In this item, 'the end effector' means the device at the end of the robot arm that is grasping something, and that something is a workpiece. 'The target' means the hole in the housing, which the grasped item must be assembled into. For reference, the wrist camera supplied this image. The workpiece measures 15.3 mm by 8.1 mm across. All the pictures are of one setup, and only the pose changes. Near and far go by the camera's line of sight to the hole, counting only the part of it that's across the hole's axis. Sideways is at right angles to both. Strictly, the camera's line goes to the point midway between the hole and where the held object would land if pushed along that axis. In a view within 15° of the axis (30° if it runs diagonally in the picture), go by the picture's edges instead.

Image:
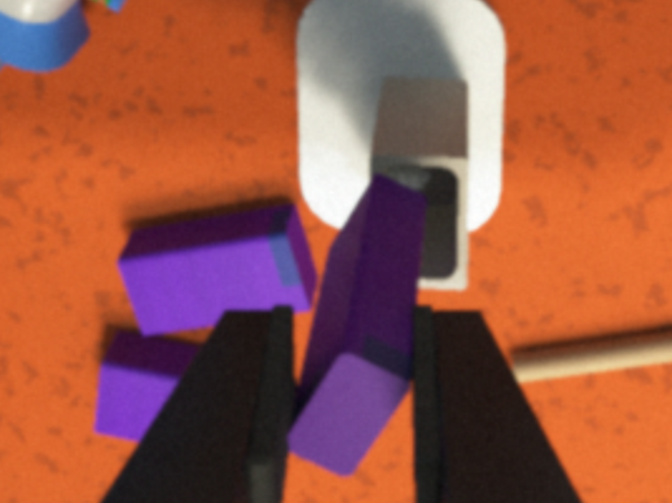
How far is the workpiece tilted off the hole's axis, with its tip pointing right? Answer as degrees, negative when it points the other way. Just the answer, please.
+1
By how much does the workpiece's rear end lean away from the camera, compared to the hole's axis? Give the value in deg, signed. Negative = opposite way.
+2
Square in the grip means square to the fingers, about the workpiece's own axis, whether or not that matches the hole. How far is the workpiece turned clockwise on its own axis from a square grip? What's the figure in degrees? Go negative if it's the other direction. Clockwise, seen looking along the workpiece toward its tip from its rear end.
+27
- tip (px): (376, 225)

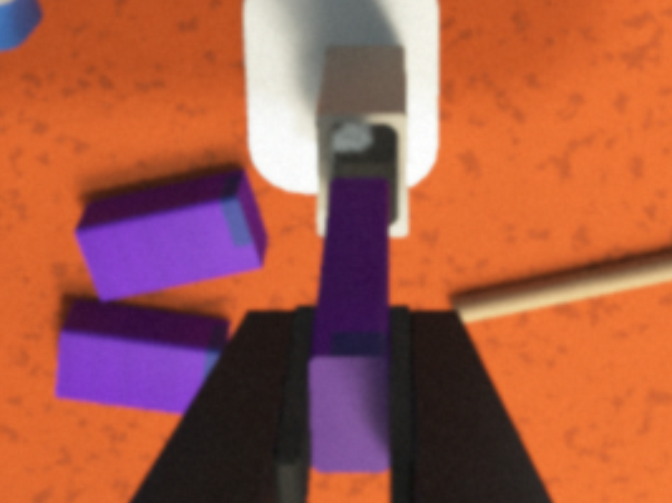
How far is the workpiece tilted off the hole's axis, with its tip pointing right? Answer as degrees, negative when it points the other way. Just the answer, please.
0
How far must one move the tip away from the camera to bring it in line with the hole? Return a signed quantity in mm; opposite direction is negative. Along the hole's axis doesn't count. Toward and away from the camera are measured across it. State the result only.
0
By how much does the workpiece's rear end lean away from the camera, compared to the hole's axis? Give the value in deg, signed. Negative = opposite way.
0
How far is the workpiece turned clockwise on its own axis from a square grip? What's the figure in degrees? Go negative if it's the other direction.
0
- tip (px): (359, 226)

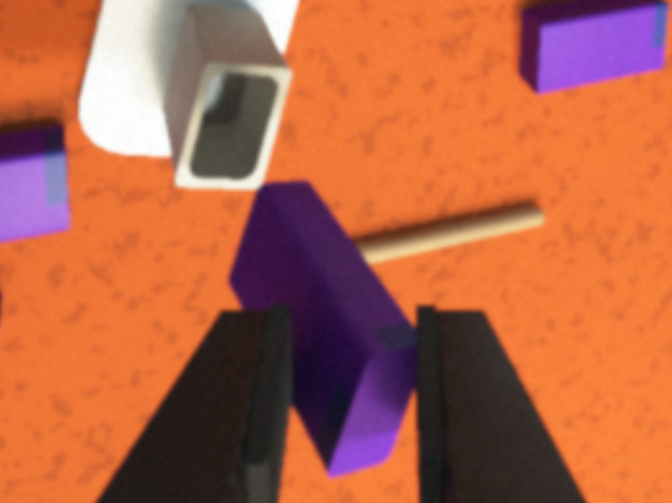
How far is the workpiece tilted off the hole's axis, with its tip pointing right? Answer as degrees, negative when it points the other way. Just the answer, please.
-10
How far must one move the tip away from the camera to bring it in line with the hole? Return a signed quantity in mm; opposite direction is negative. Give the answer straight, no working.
-3
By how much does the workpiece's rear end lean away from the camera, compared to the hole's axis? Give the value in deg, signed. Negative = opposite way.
+7
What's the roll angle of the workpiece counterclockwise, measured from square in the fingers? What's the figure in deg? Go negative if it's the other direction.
-21
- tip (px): (269, 231)

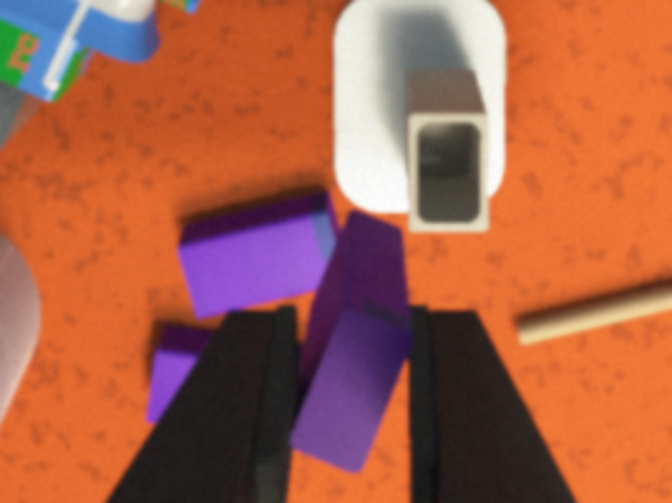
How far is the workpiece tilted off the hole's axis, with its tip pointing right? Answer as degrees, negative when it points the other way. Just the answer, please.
-1
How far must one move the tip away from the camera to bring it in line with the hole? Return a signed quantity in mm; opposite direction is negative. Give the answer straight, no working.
+1
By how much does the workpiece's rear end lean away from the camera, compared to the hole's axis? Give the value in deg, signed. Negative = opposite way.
-9
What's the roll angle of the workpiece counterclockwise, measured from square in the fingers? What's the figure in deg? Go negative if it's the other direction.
-23
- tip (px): (356, 271)

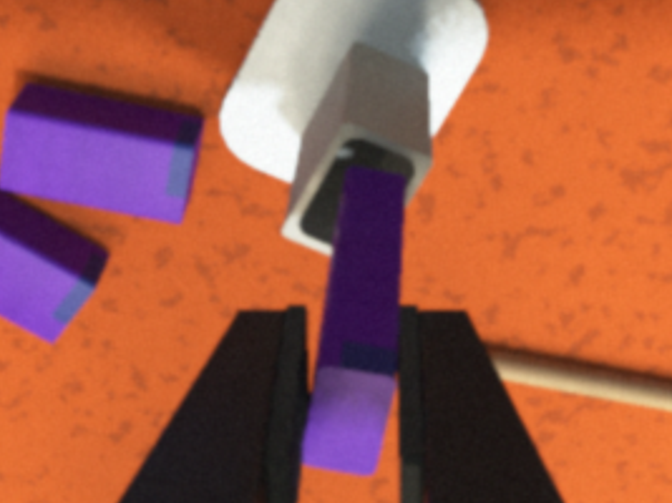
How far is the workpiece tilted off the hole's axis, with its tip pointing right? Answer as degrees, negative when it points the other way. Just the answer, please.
+1
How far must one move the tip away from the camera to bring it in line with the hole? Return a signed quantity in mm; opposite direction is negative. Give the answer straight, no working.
-1
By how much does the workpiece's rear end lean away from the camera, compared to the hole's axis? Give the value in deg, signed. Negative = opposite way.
+3
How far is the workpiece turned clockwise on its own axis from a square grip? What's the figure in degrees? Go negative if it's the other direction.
+10
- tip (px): (368, 214)

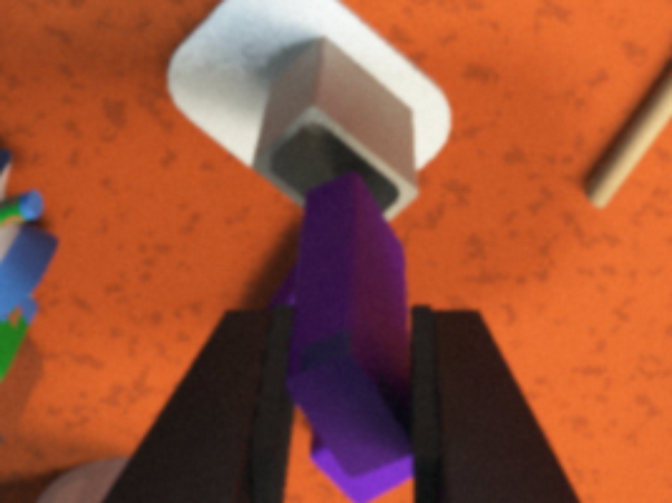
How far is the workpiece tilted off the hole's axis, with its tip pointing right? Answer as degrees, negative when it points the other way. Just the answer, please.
-1
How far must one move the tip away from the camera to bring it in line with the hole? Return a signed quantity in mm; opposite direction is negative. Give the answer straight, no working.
-2
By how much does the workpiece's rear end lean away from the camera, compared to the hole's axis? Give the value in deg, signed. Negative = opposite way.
+1
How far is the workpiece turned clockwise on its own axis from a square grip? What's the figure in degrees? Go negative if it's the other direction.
-26
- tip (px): (355, 223)

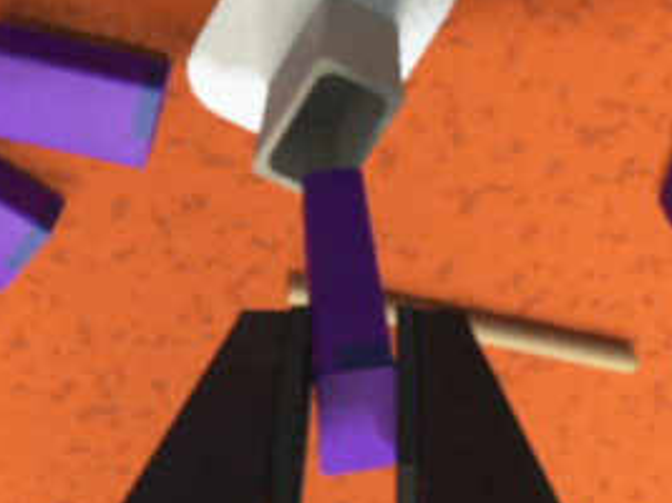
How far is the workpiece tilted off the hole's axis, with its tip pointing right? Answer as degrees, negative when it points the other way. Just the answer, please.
-8
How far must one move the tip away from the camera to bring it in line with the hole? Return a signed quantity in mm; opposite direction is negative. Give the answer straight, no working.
-8
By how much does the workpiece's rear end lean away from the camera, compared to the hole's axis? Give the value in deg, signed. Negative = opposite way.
+5
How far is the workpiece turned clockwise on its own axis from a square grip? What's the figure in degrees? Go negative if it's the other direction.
+1
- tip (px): (332, 214)

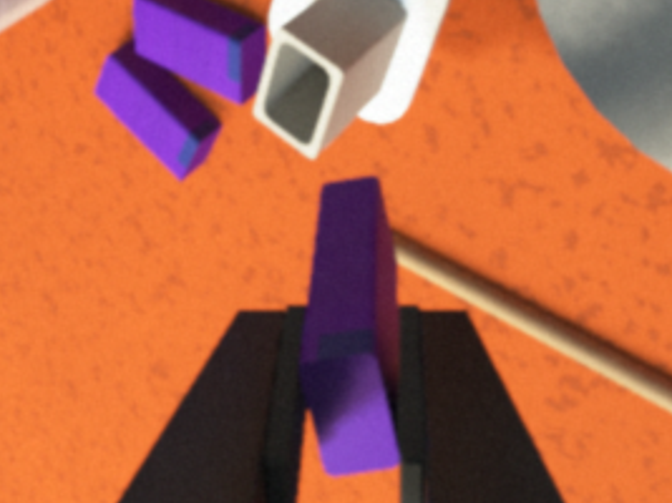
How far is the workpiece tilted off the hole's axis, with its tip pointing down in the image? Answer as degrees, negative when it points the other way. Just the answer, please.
-22
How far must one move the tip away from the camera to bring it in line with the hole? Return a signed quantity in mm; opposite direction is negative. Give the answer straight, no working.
+12
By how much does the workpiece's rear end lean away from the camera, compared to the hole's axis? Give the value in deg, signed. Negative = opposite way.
-24
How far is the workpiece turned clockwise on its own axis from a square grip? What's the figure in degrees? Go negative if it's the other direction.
-10
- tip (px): (359, 226)
